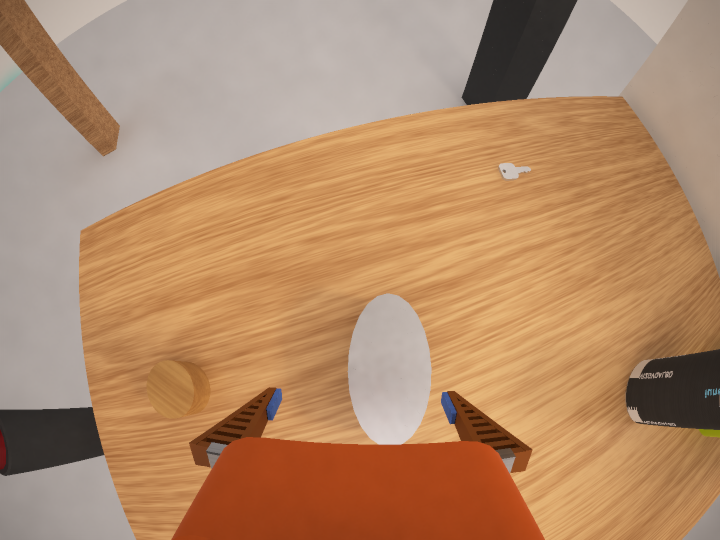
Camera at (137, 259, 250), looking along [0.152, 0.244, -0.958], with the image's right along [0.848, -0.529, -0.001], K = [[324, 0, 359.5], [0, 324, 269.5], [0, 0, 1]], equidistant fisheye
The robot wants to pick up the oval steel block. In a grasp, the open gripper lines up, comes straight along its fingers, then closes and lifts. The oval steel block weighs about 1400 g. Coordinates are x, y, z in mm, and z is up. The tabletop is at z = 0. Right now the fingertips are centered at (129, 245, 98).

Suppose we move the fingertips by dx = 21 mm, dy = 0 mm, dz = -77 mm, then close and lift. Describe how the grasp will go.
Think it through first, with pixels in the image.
Open fingertips: (333, 369) and (439, 369)
Their height above the table: 21 mm
Way in: clear.
The fingers overlap it by 23 mm from their tips.
Width at the pads: 53 mm
Once gripped, the pads press on it head-on.
Weight: about 1400 g
Center of mass: (387, 370)
The pads can hold that.
Answer: It's held firmly, and lifts cleanly.
